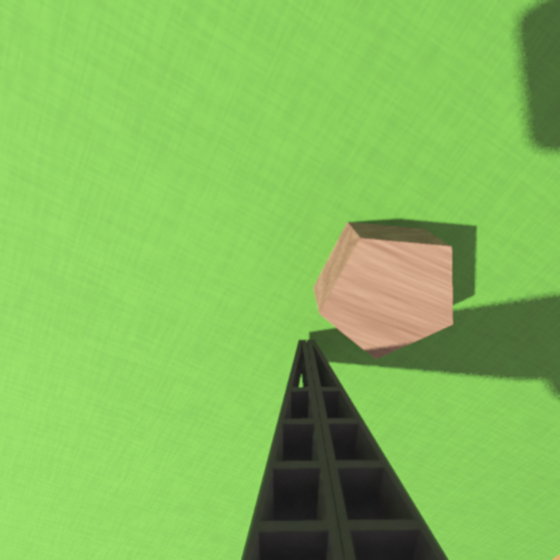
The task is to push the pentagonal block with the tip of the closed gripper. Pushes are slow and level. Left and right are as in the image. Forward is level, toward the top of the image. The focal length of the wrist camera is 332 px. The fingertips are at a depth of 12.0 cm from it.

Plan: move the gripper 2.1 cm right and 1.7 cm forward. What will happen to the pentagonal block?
It slides, and turns counterclockwise by about 20° (seen from above).

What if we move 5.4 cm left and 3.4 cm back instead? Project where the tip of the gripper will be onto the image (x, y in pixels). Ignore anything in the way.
[169, 424]
